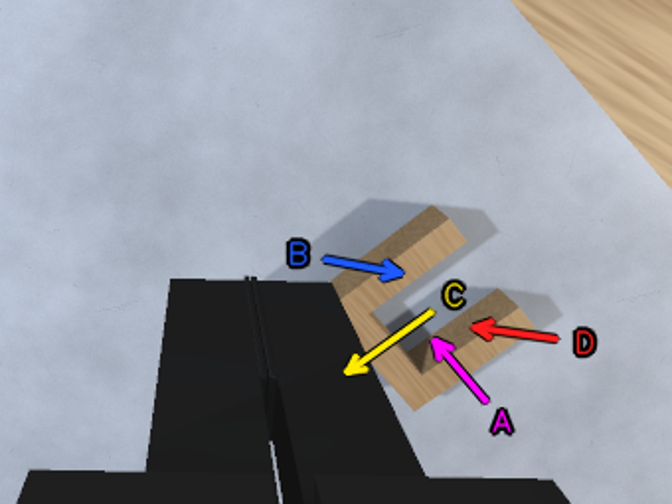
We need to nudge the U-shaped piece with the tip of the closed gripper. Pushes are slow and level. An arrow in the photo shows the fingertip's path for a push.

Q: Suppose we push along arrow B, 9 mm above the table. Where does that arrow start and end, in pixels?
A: From (325, 259) to (399, 273)

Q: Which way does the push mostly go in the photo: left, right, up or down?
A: right

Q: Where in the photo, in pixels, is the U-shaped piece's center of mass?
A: (412, 317)

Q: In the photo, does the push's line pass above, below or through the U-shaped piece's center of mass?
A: Above it

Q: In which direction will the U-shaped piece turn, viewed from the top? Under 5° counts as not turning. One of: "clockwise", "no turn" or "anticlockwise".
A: clockwise
